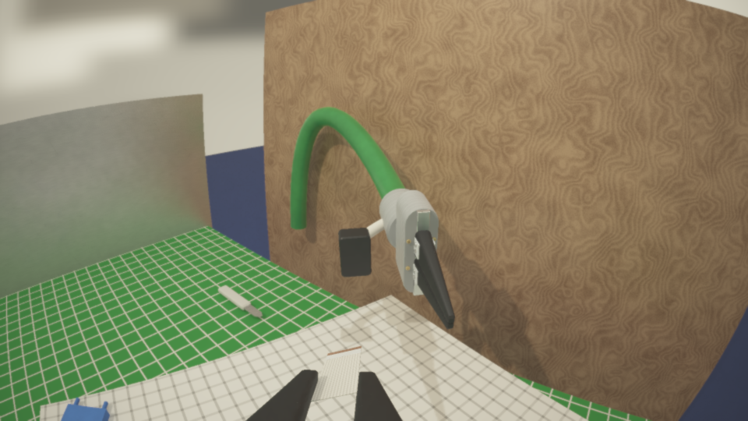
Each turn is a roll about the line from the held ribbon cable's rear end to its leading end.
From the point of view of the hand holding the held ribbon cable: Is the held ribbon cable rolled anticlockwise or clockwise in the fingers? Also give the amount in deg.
Anticlockwise, 15°

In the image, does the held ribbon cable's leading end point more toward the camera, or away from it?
Away
